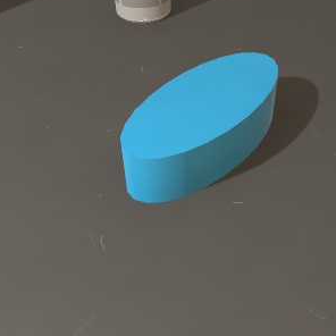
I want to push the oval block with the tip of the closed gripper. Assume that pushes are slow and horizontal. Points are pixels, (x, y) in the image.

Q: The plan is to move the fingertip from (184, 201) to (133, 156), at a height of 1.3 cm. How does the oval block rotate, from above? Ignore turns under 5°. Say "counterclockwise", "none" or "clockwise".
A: clockwise
